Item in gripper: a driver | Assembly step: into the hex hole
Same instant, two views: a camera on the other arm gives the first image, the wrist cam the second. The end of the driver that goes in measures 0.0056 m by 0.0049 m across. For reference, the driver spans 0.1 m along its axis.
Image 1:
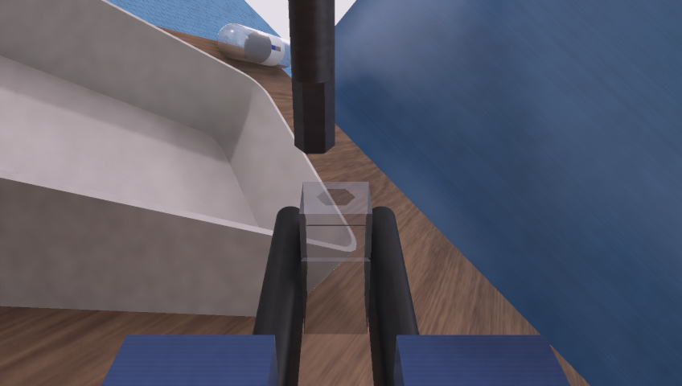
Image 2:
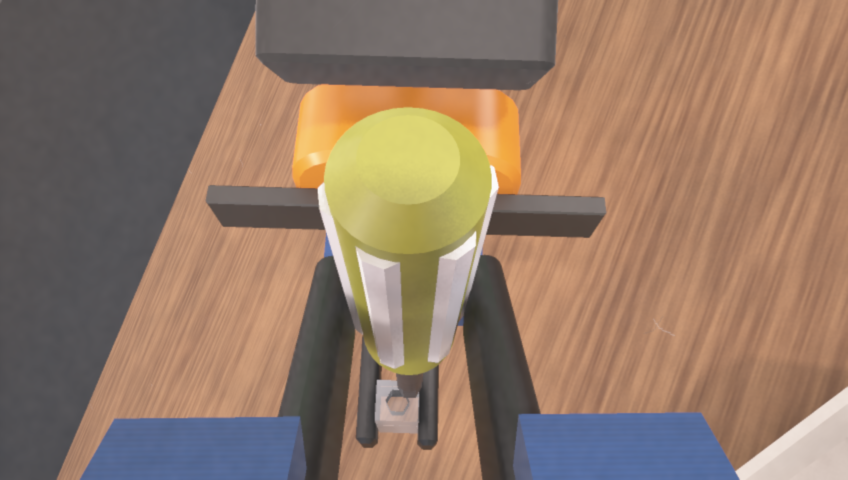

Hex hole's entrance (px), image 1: (335, 196)
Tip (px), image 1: (314, 147)
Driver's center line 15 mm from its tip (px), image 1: (312, 37)
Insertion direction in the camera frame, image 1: [0.00, 0.87, 0.49]
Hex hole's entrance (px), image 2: (397, 400)
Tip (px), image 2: (409, 387)
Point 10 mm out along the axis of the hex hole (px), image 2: (396, 393)
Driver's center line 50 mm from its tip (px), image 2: (409, 326)
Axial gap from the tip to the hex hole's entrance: 8.8 mm
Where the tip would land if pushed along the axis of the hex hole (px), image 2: (409, 394)
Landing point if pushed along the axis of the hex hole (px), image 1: (316, 202)
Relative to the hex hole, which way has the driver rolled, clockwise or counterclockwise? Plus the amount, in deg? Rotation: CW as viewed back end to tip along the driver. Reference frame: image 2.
Counterclockwise, 2°
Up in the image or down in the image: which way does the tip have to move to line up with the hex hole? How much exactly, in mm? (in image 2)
Down, 1.5 mm
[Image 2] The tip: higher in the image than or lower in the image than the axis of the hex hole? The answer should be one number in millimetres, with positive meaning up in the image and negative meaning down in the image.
1.5
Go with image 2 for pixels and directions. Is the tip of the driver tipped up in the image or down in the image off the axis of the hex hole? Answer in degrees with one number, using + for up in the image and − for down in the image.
0
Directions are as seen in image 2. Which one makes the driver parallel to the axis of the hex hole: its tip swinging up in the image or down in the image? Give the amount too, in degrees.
0°
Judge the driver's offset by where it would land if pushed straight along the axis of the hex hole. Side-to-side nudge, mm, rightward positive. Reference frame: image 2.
-3.0 mm
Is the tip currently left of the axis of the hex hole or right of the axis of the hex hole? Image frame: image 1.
Left
